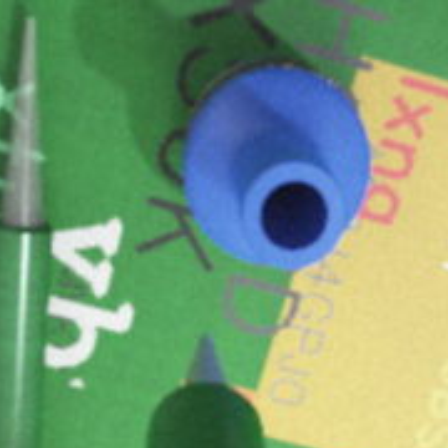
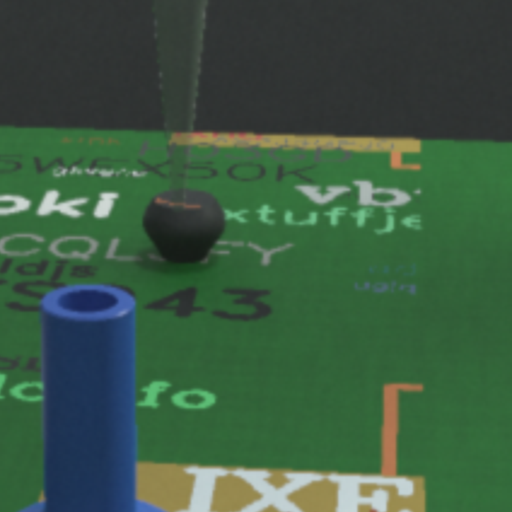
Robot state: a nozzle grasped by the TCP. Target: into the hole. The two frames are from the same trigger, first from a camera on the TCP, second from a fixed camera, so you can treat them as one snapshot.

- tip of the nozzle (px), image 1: (205, 340)
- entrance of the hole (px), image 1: (294, 216)
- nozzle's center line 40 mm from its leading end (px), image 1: (205, 433)
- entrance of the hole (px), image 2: (87, 301)
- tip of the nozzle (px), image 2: (178, 210)
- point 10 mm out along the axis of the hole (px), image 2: (86, 248)
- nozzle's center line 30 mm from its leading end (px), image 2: (179, 41)
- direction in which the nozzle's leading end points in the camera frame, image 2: [0.01, 0.96, 0.28]
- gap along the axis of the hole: 21 mm
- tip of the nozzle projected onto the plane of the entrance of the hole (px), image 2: (178, 326)
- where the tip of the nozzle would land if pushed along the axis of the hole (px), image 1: (204, 304)
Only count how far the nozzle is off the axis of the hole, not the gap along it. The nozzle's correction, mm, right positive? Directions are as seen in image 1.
14 mm
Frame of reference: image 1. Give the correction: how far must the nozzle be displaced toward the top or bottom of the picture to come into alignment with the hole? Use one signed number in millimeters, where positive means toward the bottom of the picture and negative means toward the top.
-14 mm
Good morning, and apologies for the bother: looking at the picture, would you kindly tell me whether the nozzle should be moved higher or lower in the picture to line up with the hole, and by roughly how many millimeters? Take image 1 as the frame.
Higher, by 14 mm
